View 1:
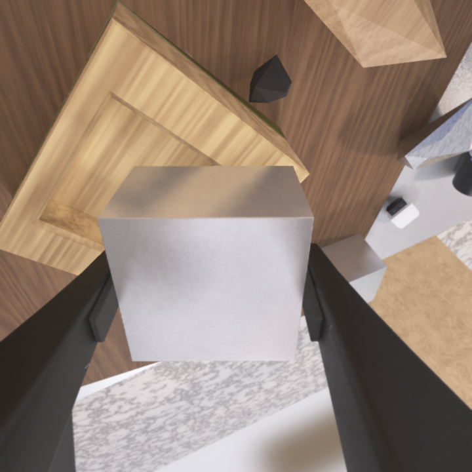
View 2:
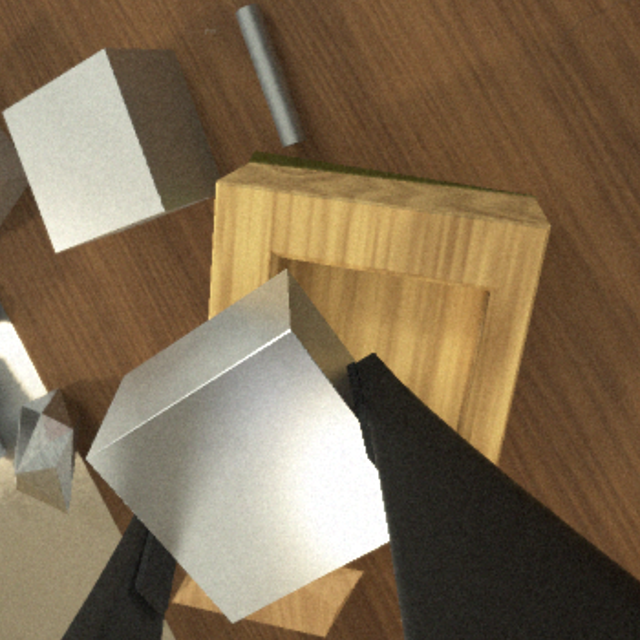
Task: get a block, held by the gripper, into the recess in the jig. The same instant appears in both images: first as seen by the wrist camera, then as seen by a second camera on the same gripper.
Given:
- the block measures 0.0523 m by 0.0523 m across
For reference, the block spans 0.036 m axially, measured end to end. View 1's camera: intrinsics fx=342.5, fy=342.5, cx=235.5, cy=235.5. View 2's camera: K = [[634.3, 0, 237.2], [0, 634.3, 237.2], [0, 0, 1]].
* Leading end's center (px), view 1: (216, 233)
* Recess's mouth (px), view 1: (143, 204)
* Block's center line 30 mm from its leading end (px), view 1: (211, 286)
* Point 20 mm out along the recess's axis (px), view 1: (144, 239)
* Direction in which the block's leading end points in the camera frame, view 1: [0.00, -0.52, 0.85]
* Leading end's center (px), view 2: (262, 398)
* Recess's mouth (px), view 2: (366, 369)
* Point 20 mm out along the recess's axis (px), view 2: (355, 408)
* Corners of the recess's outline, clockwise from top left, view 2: (277, 259), (490, 294), (454, 479), (262, 432)
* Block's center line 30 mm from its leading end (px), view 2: (259, 470)
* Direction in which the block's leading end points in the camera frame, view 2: [0.06, -0.28, 0.96]
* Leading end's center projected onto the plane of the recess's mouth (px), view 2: (272, 379)
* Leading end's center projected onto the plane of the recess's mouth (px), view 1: (212, 216)

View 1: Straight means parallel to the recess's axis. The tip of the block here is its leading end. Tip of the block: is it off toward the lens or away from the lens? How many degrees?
Away from the lens, 9.2°

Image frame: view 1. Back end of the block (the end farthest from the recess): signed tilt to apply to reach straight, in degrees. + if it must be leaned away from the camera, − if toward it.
9.2°

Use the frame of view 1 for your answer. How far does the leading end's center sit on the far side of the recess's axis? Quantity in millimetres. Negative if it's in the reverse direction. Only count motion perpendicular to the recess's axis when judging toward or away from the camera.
9.5

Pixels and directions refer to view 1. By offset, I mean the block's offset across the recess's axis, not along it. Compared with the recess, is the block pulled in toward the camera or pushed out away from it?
Pushed out

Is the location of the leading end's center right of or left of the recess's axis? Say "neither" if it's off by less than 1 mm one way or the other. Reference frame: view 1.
Right

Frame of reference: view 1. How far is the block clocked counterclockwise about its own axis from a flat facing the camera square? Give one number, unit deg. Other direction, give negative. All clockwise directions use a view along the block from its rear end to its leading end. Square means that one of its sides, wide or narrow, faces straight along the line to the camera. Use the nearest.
6.6

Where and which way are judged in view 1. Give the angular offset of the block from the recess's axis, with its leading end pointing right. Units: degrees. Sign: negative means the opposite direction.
11.5

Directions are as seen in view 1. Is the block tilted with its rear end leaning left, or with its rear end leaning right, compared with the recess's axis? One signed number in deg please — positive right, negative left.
-11.5
